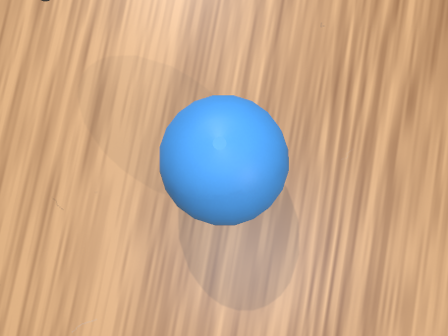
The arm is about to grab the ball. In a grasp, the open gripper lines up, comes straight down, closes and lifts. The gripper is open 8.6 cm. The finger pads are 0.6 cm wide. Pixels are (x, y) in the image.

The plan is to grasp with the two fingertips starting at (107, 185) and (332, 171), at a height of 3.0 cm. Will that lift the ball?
Yes.
